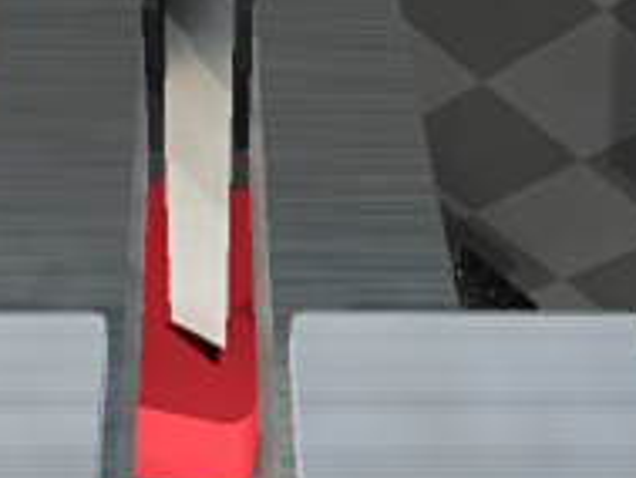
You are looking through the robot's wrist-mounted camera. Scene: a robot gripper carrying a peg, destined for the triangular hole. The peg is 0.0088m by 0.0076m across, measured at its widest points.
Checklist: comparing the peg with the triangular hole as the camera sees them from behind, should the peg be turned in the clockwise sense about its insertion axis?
Yes
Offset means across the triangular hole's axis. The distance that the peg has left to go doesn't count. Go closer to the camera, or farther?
Farther.
